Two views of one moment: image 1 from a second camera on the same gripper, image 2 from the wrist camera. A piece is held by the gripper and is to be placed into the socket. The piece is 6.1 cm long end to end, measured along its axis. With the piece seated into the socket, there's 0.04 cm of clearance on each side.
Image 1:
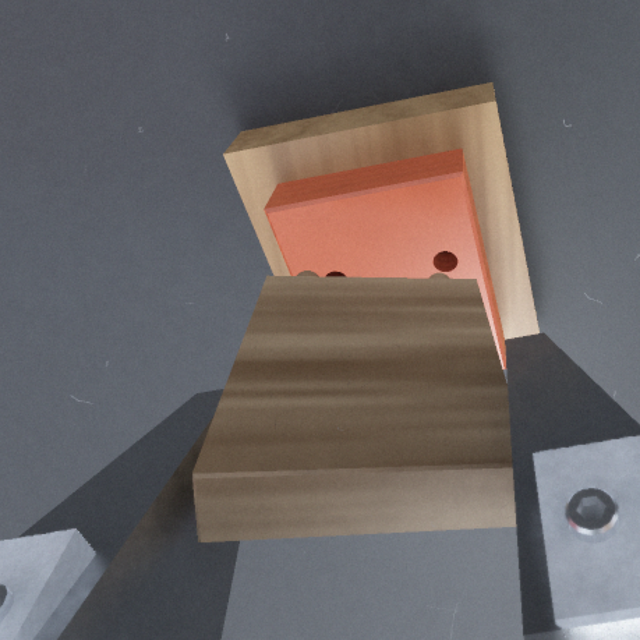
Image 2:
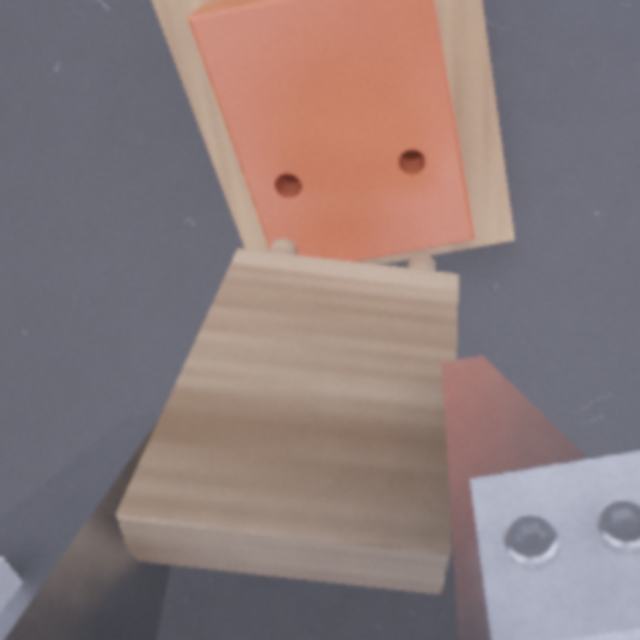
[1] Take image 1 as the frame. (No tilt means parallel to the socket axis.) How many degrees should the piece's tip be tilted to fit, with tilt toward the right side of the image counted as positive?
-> 4°

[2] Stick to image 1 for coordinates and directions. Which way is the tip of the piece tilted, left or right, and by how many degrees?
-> Left, 4 degrees

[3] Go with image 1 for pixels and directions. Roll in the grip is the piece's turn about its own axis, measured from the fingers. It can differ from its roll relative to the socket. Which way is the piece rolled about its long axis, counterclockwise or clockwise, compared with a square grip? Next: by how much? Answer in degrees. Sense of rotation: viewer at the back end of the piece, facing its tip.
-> clockwise, 16°

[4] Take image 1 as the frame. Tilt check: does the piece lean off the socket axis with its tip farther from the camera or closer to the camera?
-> farther

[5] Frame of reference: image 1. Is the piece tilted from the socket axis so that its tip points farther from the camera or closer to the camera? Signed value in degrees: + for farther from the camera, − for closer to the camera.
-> 8

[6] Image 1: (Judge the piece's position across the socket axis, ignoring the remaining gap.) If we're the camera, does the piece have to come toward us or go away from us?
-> away from us

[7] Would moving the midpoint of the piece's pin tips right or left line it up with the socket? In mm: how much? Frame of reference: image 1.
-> right, 3.2 mm

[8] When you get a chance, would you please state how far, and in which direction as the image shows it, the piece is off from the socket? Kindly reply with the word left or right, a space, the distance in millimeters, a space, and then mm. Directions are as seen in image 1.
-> left 3.2 mm

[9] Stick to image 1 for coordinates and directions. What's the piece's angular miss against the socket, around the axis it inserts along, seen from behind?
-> 17 degrees clockwise

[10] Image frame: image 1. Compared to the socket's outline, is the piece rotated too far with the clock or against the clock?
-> with

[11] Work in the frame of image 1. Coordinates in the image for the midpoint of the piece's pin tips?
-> [374, 281]

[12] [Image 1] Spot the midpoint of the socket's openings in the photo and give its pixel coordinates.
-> [390, 271]

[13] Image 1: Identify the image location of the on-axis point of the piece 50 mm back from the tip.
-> [369, 443]

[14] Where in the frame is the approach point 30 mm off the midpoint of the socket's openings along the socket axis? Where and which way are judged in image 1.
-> [377, 353]

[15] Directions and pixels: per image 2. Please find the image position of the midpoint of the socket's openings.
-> [349, 173]

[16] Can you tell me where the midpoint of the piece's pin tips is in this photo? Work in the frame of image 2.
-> [353, 254]

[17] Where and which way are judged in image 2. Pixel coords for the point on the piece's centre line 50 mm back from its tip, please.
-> [302, 478]

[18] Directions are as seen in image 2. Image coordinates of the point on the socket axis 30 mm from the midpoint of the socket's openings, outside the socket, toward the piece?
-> [341, 244]

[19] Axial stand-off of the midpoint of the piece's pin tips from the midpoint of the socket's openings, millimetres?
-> 18.0 mm

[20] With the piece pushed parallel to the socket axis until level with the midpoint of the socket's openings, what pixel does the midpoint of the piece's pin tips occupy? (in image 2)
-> [357, 212]

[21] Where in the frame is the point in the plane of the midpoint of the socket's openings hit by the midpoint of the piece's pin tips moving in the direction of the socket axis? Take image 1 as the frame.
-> [382, 238]
